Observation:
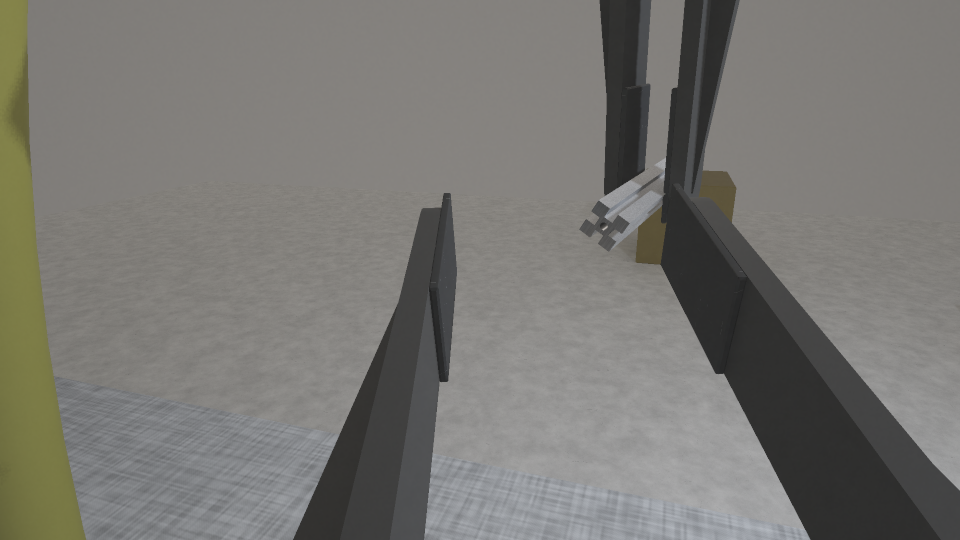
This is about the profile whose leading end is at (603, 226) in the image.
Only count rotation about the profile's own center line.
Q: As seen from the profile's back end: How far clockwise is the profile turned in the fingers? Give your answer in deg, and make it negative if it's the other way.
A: -31
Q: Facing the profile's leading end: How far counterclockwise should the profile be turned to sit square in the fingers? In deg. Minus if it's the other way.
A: +31
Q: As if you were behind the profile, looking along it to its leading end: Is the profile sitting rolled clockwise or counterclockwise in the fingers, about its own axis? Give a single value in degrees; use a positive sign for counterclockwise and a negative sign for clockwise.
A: +31
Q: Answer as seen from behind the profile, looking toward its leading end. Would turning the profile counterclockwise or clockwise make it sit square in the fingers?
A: Clockwise
